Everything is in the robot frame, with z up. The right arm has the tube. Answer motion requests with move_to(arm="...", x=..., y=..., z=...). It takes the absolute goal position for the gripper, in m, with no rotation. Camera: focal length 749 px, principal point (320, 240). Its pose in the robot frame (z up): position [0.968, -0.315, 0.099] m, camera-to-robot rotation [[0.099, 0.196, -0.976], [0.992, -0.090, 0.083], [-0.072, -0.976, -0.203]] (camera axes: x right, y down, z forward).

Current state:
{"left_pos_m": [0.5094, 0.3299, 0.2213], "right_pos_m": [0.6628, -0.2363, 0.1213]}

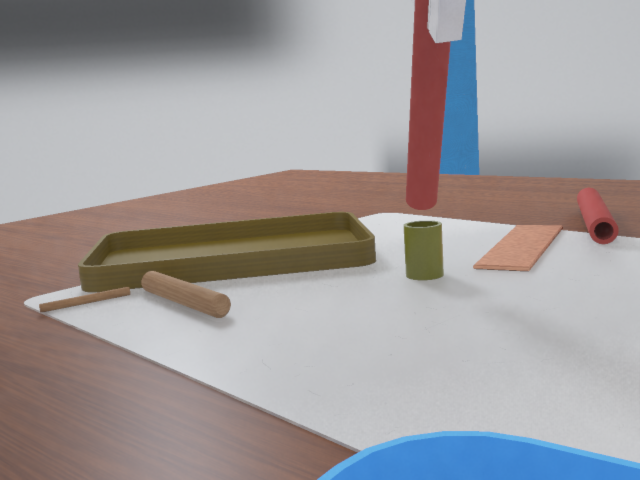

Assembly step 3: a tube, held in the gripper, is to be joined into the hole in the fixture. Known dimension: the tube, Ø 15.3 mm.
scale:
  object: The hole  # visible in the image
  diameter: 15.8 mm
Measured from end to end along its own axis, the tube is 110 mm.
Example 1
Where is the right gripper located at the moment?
[0.6628, -0.2363, 0.1213]
